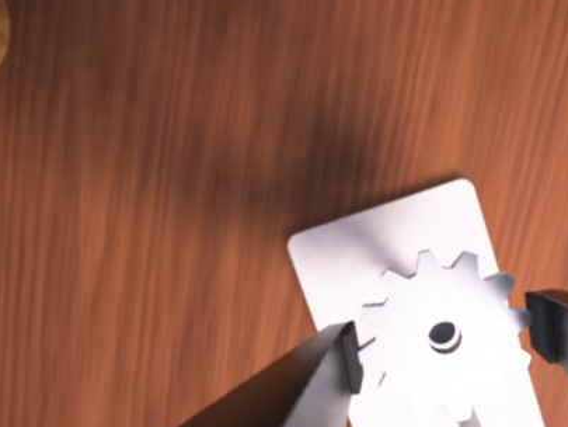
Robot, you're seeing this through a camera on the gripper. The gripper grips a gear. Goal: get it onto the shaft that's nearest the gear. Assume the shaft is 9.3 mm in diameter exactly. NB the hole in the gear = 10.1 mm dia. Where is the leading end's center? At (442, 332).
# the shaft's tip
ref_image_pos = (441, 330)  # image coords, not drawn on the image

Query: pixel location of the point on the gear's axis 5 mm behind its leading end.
(444, 336)

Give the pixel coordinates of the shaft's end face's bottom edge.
(440, 344)

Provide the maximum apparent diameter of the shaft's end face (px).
30 px

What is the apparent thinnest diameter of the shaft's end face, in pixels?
29 px

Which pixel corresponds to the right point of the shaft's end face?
(455, 330)

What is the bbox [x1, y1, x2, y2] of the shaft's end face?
[426, 315, 455, 344]

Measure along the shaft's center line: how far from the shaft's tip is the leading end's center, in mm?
Hard to tell when looking along the axis: about 0 to 15 mm. A look from the side would help.

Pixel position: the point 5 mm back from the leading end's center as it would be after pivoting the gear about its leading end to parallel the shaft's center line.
(444, 336)

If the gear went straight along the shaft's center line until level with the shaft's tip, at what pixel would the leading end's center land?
(440, 328)

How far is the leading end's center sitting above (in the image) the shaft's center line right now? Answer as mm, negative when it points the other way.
0.7

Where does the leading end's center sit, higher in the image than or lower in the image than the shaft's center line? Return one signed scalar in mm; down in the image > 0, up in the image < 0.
-0.7
